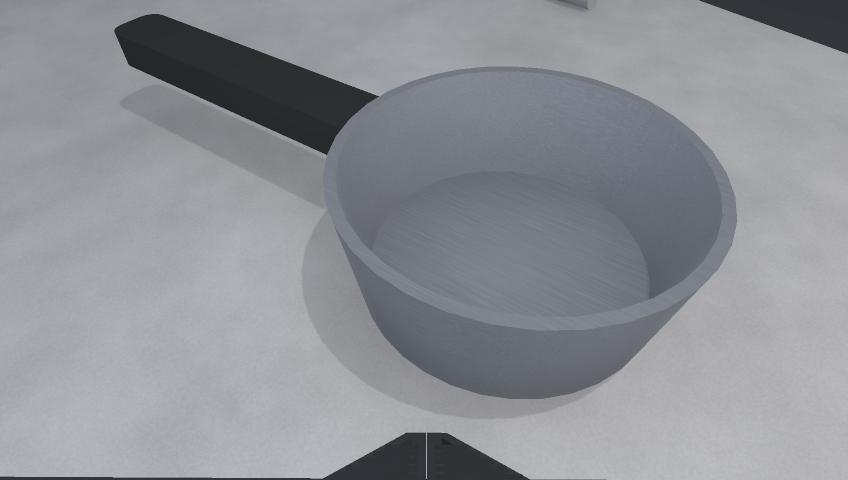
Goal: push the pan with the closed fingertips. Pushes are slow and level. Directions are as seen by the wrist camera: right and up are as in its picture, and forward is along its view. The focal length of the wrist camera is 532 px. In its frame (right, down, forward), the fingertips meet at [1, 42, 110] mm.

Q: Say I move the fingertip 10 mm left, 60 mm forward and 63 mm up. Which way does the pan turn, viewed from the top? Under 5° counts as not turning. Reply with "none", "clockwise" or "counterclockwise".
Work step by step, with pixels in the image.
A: The push goes from [426, 442] to [395, 174].
In the image, it goes mostly up.
The center of mass is at [478, 215]. Projected to the push's height, it's at [480, 188].
The push's line passes left of the center of mass.
Pushing up, left of the center of mass, turns it clockwise.
Answer: clockwise
